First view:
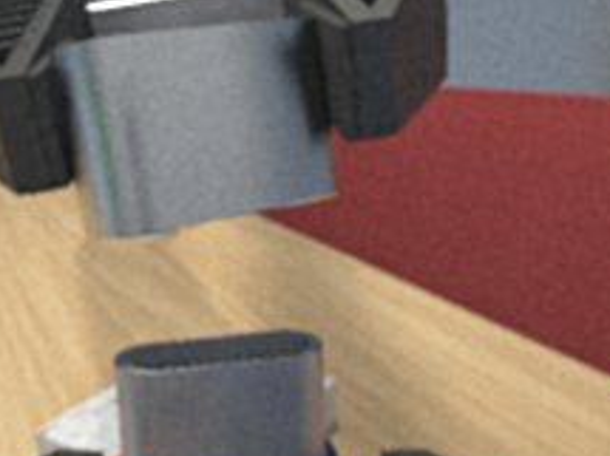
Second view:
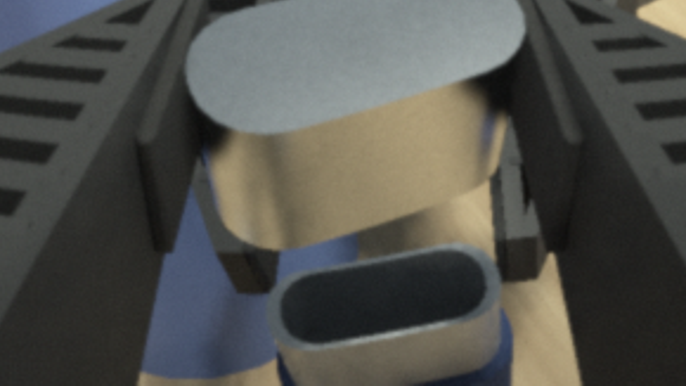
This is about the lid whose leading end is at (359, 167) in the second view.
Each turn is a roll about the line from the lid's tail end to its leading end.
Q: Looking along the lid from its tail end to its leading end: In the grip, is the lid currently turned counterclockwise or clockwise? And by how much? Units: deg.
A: Counterclockwise, 21°
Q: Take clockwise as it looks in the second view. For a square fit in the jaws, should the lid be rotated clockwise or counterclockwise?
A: Clockwise
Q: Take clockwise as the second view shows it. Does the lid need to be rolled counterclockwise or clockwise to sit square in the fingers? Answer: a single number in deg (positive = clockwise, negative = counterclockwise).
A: +21
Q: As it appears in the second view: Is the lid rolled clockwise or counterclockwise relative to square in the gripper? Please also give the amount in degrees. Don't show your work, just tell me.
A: Counterclockwise, 21°
